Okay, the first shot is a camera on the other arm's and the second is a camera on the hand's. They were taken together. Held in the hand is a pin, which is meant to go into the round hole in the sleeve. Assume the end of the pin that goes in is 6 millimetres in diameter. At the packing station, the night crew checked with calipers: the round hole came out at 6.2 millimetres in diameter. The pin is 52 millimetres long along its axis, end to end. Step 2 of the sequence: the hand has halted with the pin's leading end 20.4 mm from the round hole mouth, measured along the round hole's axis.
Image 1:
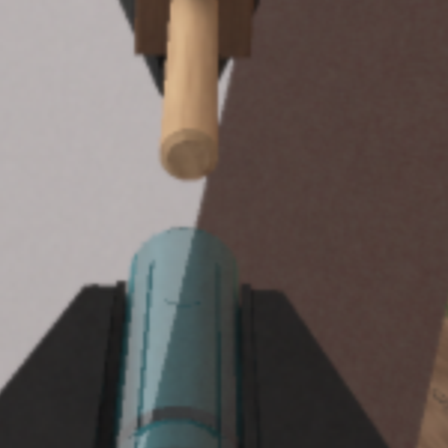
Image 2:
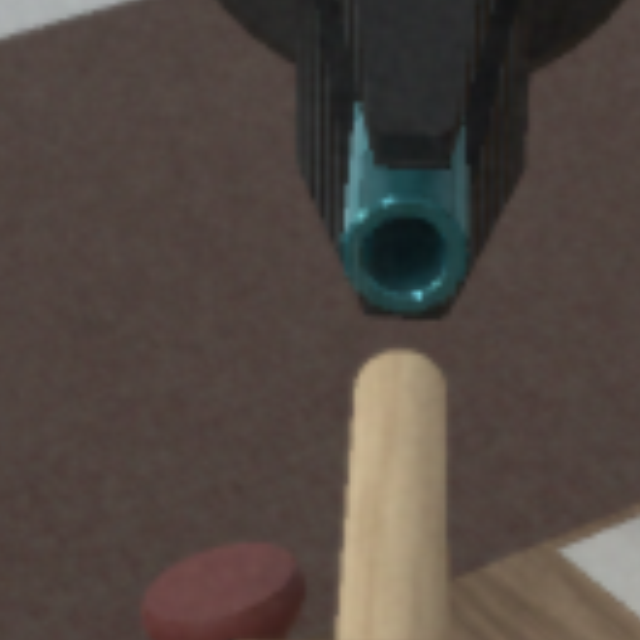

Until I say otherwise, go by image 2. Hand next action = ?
It's lined up and straight, so guide it straight in.
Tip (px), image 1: (188, 159)
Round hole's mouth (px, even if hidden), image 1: (184, 272)
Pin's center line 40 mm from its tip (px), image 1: (194, 6)
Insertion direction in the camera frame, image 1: [0.01, 0.33, -0.95]
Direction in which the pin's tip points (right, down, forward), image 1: [0.01, 0.33, -0.95]
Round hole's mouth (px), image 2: (405, 256)
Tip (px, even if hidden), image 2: (400, 385)
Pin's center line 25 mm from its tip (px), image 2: (393, 596)
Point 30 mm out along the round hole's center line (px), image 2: (398, 458)
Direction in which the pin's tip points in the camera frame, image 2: [0.00, -0.32, 0.95]
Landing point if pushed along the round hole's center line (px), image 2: (405, 256)
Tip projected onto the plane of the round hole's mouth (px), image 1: (184, 272)
